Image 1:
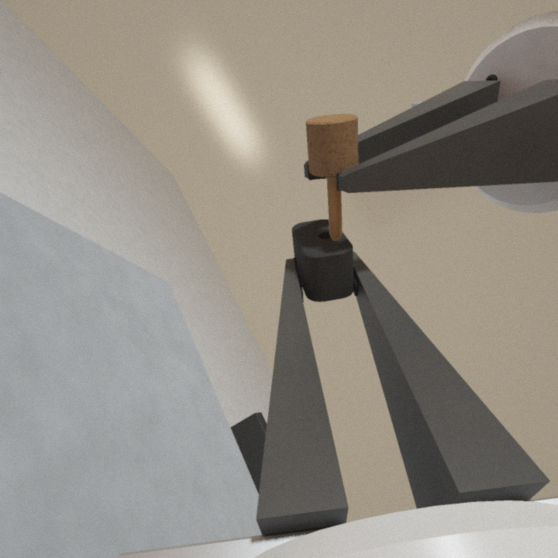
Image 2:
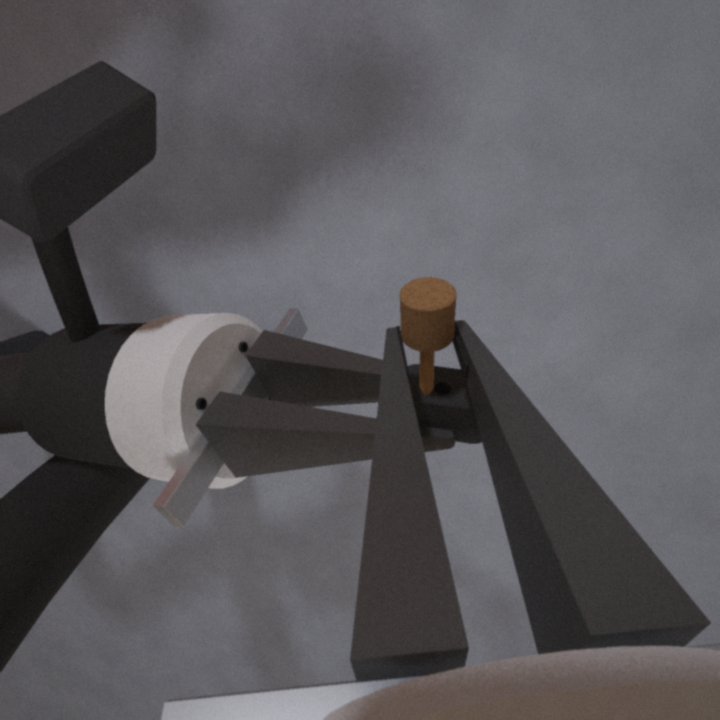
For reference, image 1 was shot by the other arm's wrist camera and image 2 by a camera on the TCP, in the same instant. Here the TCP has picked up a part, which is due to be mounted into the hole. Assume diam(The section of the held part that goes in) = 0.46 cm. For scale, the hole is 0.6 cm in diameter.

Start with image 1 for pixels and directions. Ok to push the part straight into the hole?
No. Shift the part 4 mm left and 4 mm away from the camera. Then push it straight in.
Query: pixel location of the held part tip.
[336, 239]
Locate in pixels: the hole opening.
[326, 235]
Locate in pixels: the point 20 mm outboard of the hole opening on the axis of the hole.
[323, 181]
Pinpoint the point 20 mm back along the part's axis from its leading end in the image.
[334, 183]
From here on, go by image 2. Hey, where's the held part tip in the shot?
[426, 391]
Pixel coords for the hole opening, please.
[442, 388]
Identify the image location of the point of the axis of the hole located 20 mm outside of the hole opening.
[444, 343]
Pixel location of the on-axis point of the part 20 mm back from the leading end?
[427, 346]
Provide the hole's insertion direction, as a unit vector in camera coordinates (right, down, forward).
[0.08, 0.73, 0.68]
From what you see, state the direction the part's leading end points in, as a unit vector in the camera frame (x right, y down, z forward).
[0.08, 0.73, 0.68]
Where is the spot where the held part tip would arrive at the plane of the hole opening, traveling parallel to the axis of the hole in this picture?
[426, 391]
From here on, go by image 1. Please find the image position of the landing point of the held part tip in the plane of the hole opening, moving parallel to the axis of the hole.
[336, 239]
